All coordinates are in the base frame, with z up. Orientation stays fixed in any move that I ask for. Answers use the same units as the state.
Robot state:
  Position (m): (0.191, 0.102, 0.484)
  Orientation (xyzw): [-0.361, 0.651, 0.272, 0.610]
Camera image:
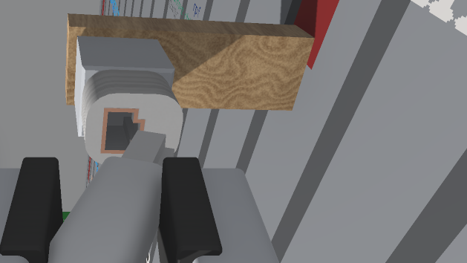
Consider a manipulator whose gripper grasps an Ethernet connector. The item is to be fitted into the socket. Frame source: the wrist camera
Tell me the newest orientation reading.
[-0.361, 0.651, 0.272, 0.610]
